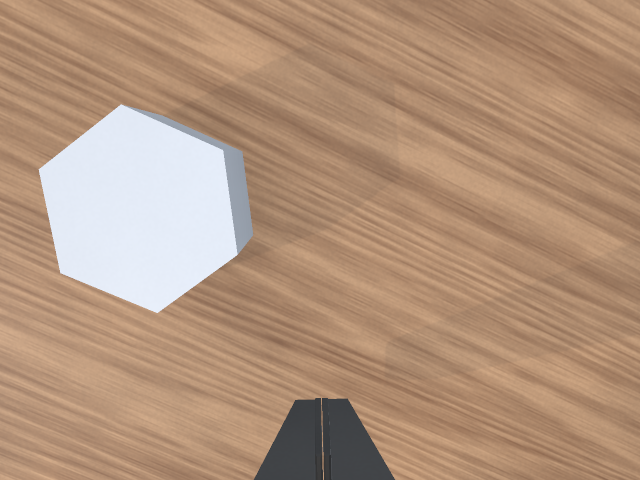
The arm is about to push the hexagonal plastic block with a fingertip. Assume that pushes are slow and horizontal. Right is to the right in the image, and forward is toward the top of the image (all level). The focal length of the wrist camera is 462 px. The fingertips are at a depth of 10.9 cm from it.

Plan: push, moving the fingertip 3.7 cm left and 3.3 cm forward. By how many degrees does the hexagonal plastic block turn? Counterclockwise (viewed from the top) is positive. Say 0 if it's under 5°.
-24

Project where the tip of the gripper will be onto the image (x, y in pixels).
(157, 283)

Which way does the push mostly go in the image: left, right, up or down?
left

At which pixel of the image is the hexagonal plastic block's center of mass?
(159, 206)

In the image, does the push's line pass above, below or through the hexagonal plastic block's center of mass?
Below it
